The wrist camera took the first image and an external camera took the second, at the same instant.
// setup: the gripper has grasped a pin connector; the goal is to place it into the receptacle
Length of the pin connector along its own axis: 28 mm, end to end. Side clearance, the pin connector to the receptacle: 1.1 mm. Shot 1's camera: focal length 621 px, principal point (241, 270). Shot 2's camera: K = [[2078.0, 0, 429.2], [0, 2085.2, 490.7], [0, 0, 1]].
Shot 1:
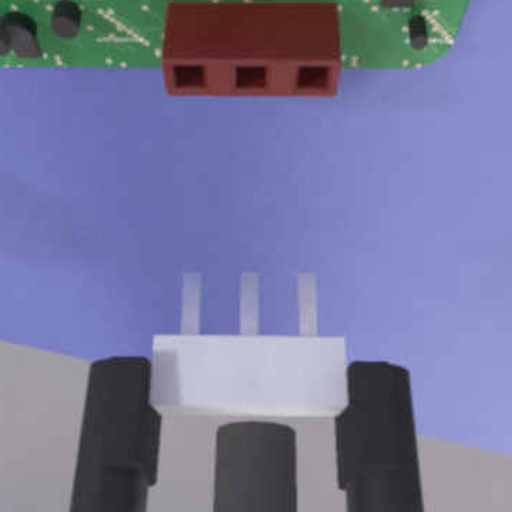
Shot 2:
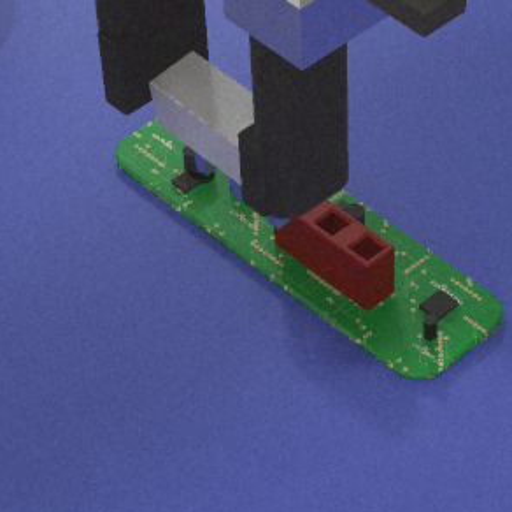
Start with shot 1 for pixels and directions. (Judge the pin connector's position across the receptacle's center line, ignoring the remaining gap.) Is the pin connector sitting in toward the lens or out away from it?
out
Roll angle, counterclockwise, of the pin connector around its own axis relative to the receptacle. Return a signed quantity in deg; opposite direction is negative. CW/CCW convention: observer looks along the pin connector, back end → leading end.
-0.6
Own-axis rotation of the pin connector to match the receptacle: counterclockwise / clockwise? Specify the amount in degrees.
counterclockwise, 0.6°
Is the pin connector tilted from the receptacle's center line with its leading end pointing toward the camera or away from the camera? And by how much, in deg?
toward, 5.7°
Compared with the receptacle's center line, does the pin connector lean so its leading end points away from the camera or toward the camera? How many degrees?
toward, 5.7°
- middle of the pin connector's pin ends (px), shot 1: (249, 275)
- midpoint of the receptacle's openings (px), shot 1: (251, 80)
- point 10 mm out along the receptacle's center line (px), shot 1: (250, 120)
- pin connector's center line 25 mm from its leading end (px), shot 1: (248, 393)
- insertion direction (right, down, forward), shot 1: [0.02, -0.89, 0.45]
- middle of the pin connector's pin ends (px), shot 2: (242, 194)
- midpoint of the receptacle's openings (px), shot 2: (332, 221)
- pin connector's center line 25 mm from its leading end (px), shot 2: (228, 116)
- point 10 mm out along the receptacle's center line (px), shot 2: (331, 191)
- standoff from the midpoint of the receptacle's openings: 28 mm
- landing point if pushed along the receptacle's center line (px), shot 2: (249, 280)
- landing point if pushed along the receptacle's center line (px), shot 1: (251, 166)
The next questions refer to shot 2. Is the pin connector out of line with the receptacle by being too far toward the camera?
Yes
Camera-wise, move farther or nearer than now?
Farther
